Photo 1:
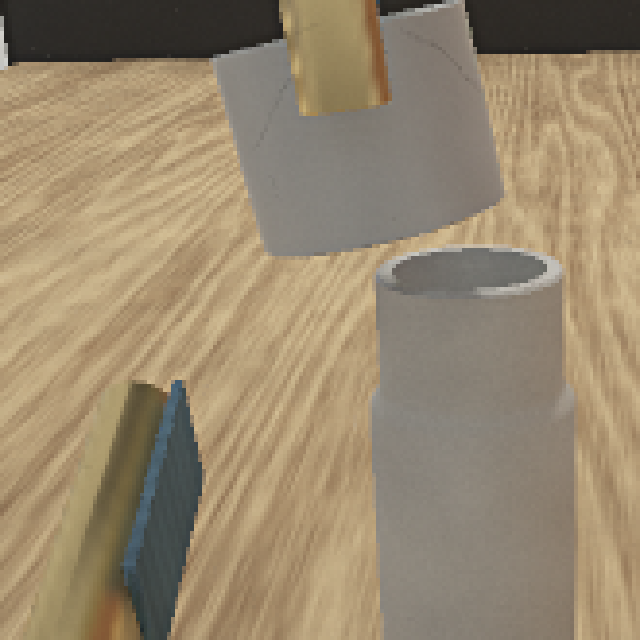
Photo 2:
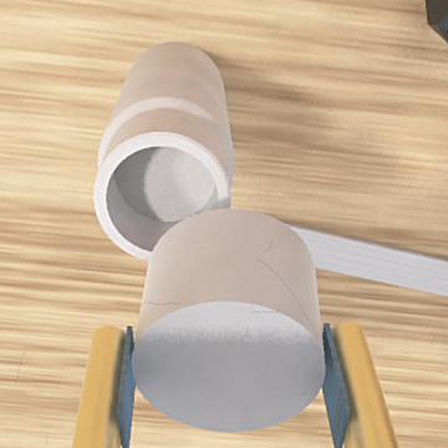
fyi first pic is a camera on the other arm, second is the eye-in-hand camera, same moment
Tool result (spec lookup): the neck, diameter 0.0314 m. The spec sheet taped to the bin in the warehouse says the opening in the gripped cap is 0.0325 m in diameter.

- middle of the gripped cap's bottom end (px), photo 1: (385, 222)
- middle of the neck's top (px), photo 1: (469, 268)
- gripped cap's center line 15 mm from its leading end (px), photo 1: (361, 123)
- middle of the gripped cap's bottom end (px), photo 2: (230, 278)
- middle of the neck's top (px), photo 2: (162, 202)
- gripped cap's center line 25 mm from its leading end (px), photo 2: (227, 359)
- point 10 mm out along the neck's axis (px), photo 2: (160, 220)
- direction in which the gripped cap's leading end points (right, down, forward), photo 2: [0.06, -0.71, 0.70]
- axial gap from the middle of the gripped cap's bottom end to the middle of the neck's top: 11.9 mm
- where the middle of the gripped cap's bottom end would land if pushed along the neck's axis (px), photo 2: (228, 254)
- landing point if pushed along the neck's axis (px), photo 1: (389, 298)

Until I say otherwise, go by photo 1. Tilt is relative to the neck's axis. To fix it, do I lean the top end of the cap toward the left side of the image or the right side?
Right side

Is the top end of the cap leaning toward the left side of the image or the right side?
Left side

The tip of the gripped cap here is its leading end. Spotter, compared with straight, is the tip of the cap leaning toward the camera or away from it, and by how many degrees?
Toward the camera, 3°

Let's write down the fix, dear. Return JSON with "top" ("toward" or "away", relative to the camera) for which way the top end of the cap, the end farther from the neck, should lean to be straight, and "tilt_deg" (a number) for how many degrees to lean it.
{"top": "toward", "tilt_deg": 3}

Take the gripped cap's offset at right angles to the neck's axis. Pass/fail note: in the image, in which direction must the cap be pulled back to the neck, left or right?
Right

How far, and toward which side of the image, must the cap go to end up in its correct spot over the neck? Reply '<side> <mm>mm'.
right 12.9mm

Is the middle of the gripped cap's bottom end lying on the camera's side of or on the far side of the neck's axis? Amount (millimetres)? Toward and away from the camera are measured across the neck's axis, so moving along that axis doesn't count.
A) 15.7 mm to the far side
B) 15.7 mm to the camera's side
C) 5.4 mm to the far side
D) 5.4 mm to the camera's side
B

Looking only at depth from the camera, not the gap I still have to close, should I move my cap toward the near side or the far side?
Toward the far side.
